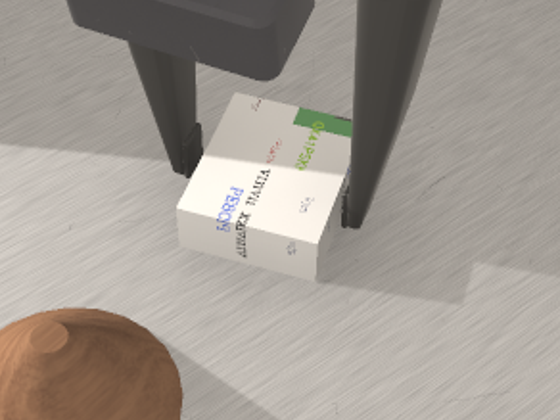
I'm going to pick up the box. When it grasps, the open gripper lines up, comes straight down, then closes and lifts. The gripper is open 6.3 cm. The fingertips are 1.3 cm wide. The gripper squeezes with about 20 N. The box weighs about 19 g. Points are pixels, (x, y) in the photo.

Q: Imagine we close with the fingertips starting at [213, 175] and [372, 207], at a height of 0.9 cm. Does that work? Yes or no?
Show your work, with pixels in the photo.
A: Way in: a finger hits the box at [203, 164].
Answer: No
